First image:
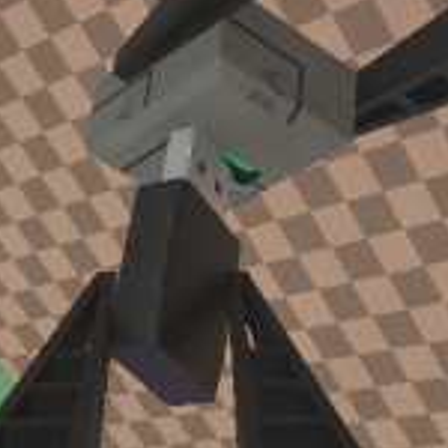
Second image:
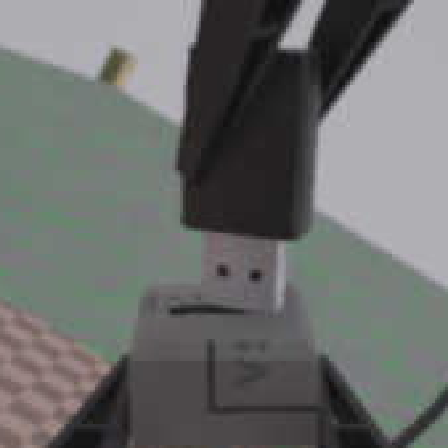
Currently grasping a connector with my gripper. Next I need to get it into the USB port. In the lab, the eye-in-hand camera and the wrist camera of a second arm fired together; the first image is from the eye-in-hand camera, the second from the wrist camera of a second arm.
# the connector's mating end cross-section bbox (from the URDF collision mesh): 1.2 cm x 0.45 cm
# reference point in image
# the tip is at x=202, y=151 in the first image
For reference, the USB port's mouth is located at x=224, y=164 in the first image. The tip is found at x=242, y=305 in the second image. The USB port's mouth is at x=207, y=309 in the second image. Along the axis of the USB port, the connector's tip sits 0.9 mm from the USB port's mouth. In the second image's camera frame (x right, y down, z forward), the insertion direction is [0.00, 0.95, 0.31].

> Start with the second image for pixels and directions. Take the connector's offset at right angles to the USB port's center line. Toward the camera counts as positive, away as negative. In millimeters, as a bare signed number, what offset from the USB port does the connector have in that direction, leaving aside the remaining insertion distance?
1
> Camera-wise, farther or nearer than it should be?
Nearer
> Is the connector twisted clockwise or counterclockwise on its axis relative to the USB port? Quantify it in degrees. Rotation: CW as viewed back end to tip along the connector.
Clockwise, 21 degrees
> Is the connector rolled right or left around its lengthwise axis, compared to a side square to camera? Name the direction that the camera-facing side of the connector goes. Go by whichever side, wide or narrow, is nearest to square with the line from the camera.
Left
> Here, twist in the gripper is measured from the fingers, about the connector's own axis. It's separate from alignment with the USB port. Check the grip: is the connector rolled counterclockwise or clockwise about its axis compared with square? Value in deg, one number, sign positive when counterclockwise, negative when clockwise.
29
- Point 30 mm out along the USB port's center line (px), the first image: x=204, y=333
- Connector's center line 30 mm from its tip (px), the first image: x=172, y=319
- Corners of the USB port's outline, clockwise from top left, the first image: x=184, y=152, x=204, y=140, x=263, y=175, x=243, y=186
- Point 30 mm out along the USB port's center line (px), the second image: x=205, y=115
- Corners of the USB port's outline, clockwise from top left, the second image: x=168, y=305, x=246, y=304, x=247, y=314, x=167, y=315
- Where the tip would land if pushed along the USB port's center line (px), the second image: x=242, y=311
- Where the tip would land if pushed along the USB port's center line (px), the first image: x=202, y=146
